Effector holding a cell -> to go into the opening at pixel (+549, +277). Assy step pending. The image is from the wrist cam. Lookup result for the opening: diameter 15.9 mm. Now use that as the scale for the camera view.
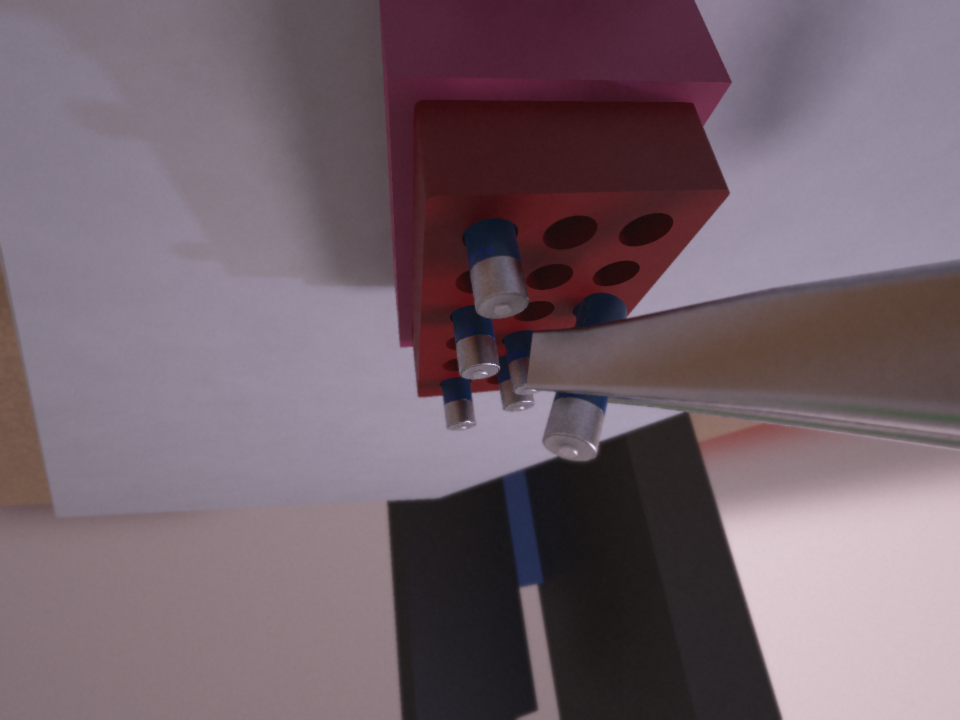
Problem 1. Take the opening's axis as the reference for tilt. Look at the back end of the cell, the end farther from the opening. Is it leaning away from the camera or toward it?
Toward it
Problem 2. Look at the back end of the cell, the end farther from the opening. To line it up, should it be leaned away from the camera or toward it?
Away
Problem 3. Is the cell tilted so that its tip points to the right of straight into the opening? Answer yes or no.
yes
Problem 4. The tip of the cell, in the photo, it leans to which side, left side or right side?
right
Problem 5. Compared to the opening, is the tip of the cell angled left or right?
Right.
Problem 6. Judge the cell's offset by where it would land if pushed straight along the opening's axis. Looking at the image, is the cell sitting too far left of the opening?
No
